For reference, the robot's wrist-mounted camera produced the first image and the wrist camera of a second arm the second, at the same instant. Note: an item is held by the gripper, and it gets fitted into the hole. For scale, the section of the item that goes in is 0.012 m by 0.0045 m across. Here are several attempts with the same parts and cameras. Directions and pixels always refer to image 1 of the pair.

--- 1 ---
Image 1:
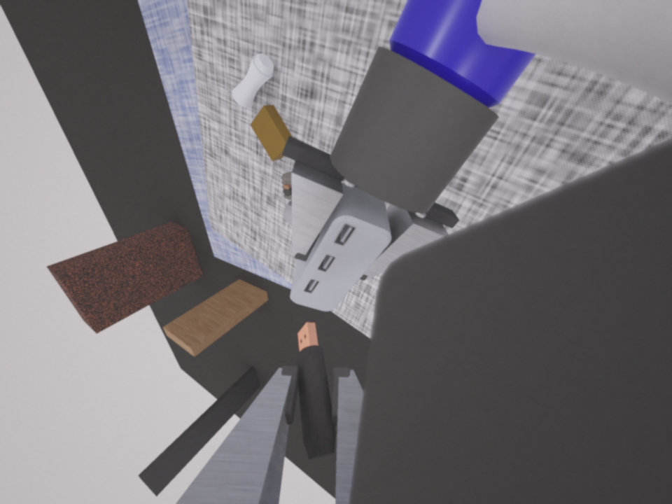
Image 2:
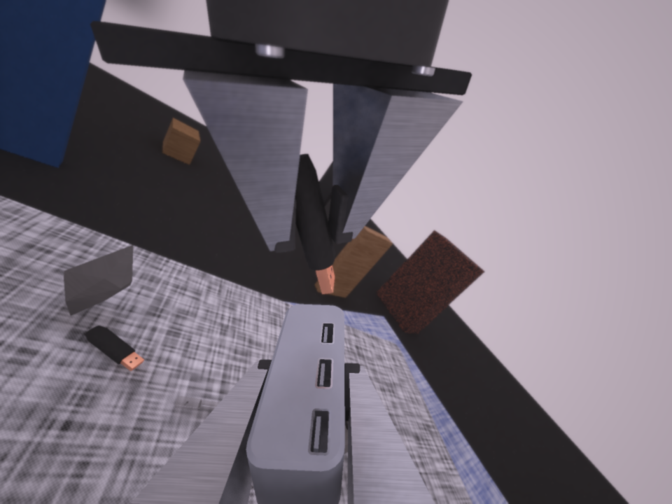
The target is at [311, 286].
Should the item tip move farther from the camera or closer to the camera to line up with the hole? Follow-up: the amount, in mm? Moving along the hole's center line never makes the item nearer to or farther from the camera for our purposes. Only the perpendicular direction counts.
0.0 mm

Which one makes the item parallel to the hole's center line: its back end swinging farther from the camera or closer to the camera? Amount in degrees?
closer, 3°

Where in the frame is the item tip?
[306, 328]

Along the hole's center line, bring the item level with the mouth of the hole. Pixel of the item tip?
[311, 286]

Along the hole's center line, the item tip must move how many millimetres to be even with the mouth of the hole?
26.0 mm

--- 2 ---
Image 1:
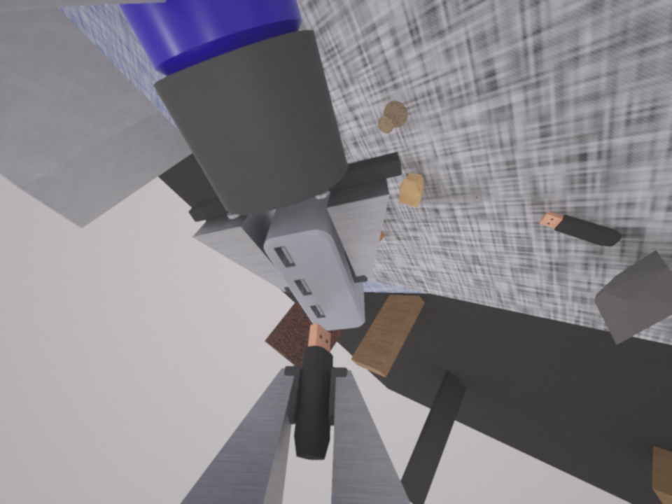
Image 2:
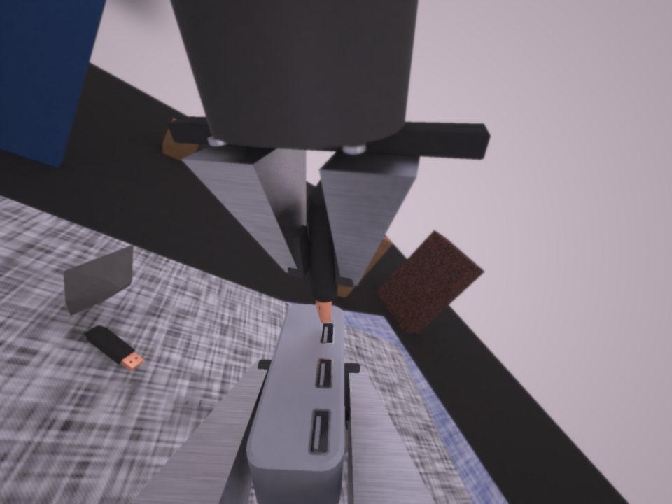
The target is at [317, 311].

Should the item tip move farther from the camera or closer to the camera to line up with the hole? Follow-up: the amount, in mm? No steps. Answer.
closer, 0.2 mm

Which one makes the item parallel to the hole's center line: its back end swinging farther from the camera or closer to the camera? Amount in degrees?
0°

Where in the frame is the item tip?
[320, 329]

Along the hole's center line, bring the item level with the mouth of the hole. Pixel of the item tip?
[322, 312]

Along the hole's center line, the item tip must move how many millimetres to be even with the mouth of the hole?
9.9 mm

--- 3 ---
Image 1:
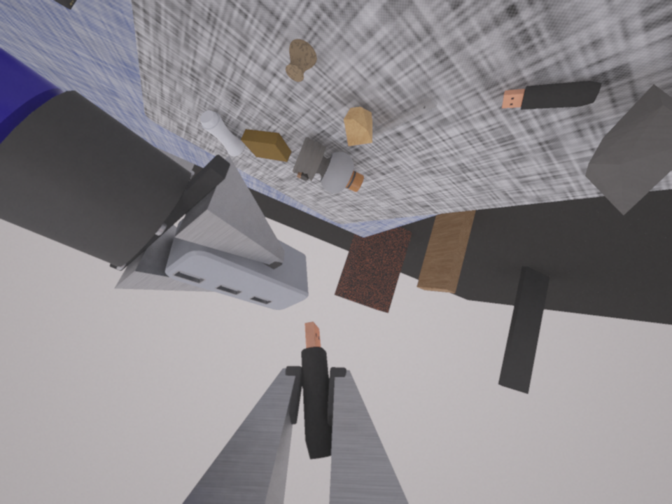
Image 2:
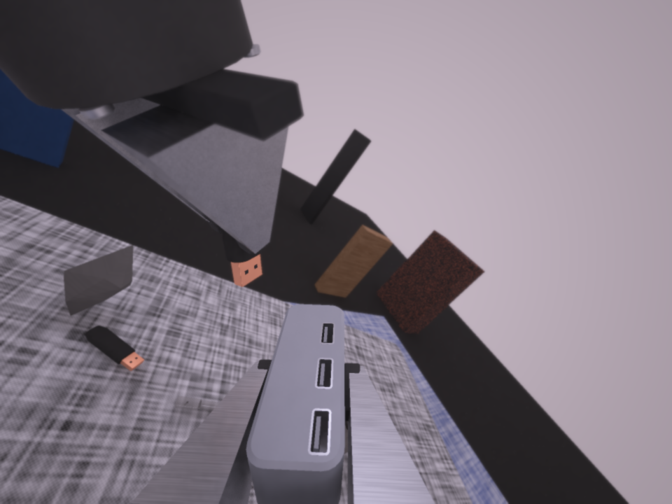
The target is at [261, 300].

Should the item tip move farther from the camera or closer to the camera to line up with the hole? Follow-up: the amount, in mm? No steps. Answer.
farther, 22.3 mm

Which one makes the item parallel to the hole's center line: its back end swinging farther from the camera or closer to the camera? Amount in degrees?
0°

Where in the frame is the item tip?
[312, 325]

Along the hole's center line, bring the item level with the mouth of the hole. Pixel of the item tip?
[309, 280]

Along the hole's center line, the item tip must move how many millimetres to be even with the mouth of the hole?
24.9 mm

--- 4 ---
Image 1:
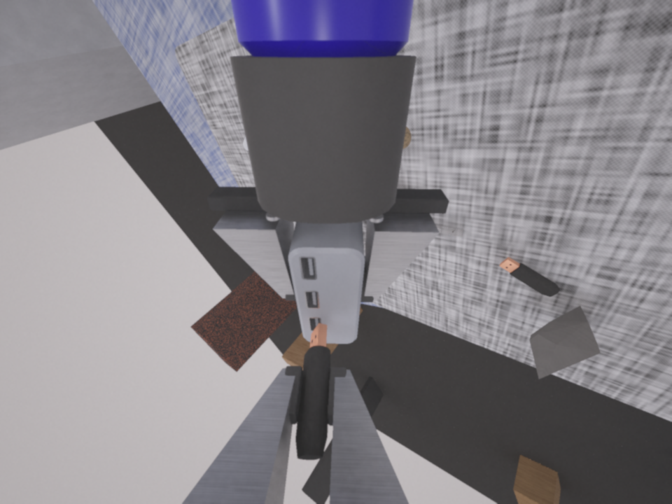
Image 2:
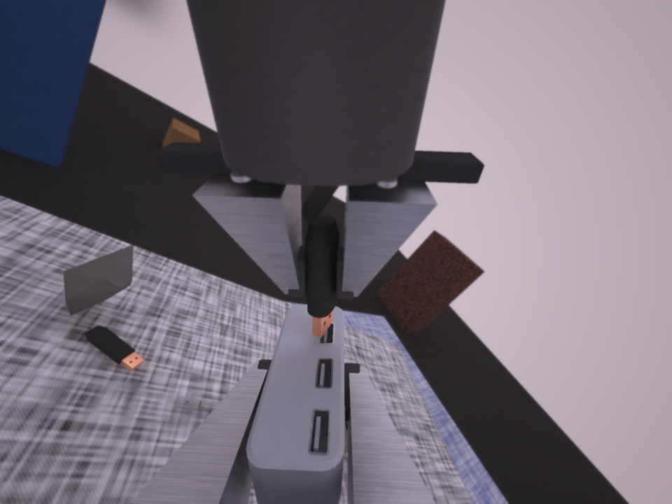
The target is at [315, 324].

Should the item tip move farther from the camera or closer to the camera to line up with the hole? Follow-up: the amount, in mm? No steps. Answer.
0.0 mm

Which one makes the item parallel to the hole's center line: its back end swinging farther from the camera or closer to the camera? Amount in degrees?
0°

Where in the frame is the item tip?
[319, 329]

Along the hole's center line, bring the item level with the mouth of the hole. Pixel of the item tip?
[319, 324]

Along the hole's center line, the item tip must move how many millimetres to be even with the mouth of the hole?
2.5 mm

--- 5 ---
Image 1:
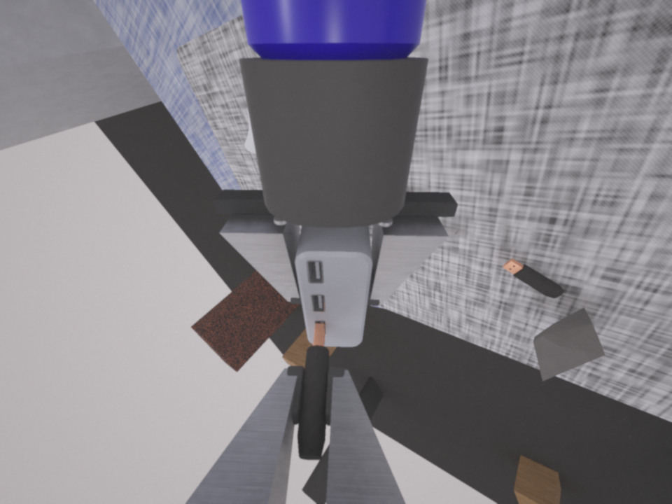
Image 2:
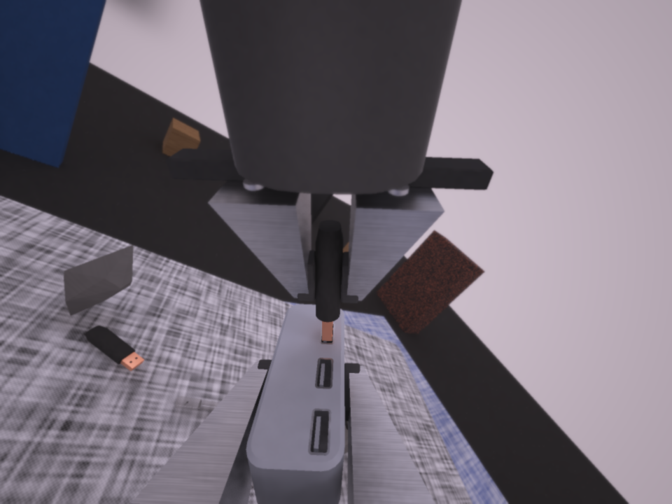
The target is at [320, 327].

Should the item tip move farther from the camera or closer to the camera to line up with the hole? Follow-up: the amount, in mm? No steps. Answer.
0.0 mm

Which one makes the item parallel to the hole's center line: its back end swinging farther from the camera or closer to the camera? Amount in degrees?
0°

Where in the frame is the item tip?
[320, 329]

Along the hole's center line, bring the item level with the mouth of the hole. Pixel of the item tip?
[320, 327]

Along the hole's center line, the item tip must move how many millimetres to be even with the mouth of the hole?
0.8 mm

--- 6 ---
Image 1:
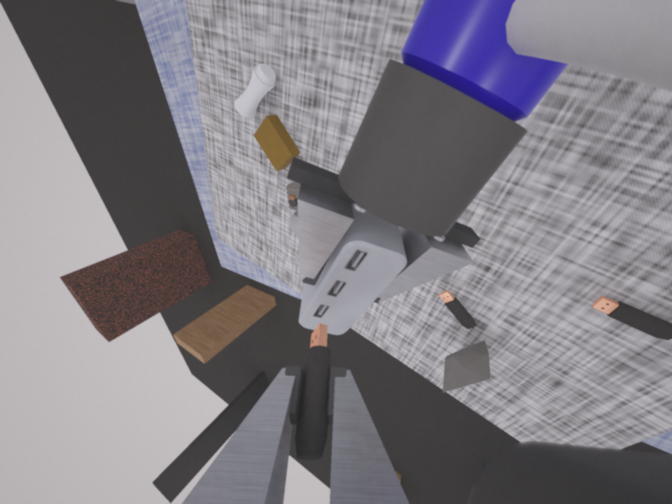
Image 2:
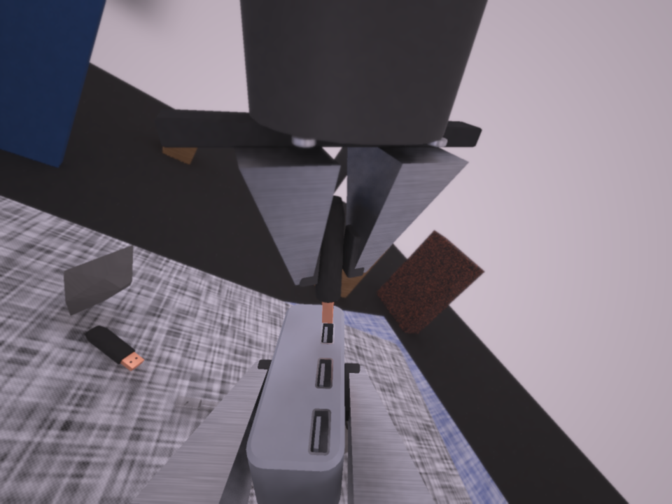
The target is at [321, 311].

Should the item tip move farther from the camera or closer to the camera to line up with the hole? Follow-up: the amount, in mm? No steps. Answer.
0.0 mm

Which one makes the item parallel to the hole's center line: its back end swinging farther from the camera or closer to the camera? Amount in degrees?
farther, 1°

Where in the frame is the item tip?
[319, 329]

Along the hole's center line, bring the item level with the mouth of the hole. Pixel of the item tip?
[321, 311]

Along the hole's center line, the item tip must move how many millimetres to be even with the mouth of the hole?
10.8 mm
